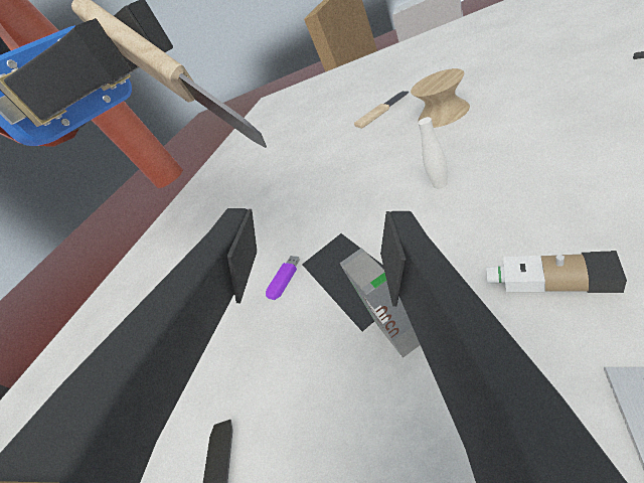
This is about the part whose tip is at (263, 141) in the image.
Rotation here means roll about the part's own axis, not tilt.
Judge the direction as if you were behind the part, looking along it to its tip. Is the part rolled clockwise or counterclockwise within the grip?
Clockwise

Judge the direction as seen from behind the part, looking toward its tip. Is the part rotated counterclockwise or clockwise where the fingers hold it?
Clockwise

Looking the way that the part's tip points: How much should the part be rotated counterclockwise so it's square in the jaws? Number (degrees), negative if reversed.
24.4

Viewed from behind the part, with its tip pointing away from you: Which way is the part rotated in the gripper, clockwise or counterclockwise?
Clockwise
